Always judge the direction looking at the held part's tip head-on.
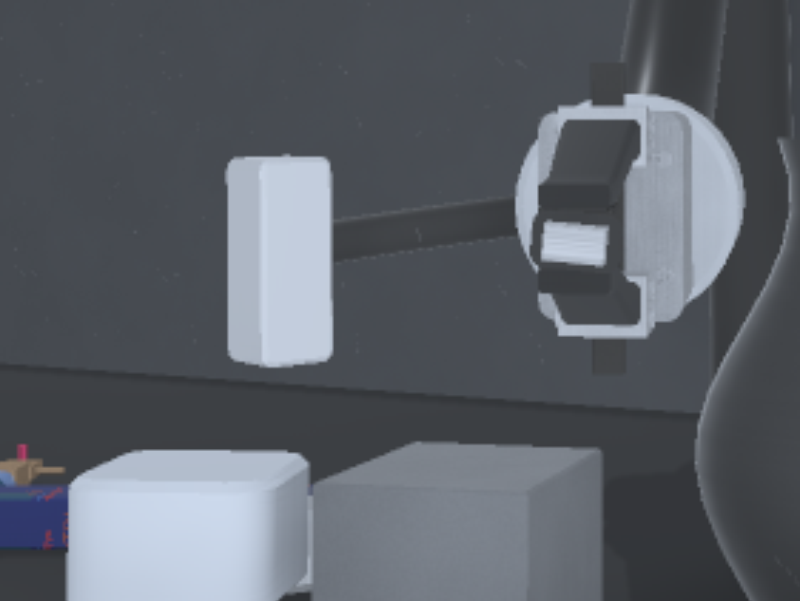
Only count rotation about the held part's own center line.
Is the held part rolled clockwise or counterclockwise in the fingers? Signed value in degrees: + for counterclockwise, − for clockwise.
-6
